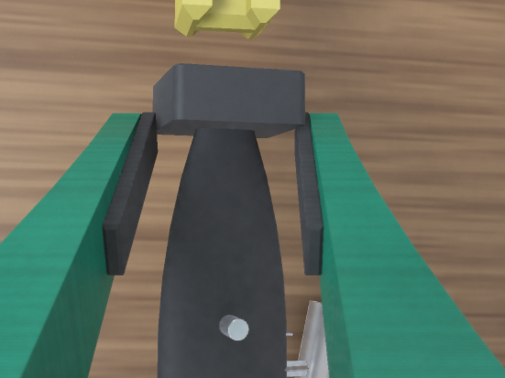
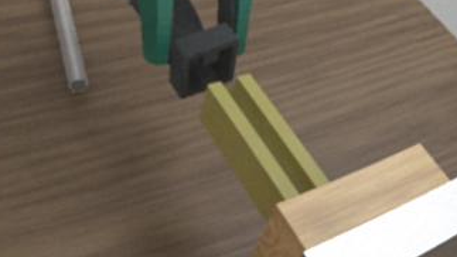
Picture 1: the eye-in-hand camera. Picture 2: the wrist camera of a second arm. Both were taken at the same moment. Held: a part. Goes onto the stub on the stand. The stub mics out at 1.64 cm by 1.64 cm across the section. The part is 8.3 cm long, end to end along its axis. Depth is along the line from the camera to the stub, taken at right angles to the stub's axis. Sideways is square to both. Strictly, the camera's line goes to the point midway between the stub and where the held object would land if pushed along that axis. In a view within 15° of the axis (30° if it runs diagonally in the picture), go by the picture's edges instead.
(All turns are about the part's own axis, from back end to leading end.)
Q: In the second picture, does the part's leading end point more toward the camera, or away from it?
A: toward

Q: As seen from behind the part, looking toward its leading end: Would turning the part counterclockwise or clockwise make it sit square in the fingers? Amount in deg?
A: counterclockwise, 17°
